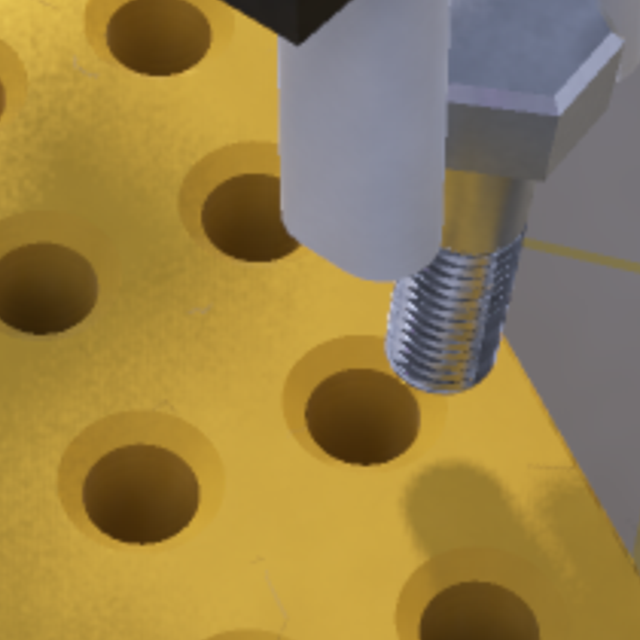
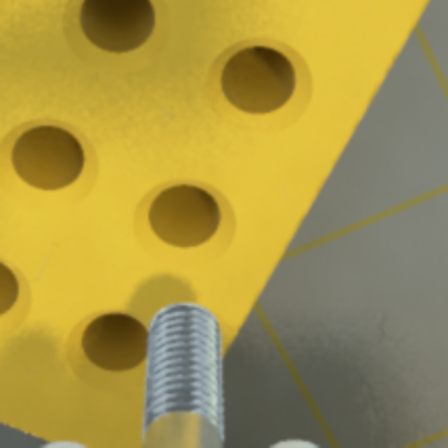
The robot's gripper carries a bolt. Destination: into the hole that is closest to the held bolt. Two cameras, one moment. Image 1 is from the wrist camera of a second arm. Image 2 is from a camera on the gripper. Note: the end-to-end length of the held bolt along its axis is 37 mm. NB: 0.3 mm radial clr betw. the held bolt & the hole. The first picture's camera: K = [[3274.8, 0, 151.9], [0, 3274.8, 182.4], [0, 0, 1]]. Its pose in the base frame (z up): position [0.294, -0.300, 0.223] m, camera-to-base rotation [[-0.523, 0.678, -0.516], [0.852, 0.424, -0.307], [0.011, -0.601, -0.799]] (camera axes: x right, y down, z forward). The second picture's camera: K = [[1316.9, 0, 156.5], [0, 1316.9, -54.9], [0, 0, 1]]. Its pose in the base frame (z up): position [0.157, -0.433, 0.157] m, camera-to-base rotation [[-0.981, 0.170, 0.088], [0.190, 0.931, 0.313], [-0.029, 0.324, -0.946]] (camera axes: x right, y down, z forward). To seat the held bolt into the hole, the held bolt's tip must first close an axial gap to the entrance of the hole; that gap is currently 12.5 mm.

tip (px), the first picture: (439, 349)
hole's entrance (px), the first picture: (364, 403)
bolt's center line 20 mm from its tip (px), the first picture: (474, 183)
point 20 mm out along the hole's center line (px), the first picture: (382, 243)
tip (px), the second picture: (184, 329)
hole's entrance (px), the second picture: (184, 224)
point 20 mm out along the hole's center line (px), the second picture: (182, 326)
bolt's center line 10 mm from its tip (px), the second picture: (183, 391)
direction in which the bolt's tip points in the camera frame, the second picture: [0.03, -0.36, 0.93]
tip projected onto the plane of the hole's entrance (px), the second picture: (185, 266)
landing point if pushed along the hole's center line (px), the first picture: (425, 446)
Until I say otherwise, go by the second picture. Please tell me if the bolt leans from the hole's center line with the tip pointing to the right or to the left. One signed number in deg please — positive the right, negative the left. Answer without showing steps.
0
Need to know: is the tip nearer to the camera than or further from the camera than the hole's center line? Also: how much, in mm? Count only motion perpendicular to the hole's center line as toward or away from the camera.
6 mm further
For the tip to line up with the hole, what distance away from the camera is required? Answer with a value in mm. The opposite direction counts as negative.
-6
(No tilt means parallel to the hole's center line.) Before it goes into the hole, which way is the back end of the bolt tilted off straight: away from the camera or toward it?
The back end is tilted 2° away from the camera.
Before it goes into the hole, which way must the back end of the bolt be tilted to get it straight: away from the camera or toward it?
The back end must be tilted 2° toward the camera.
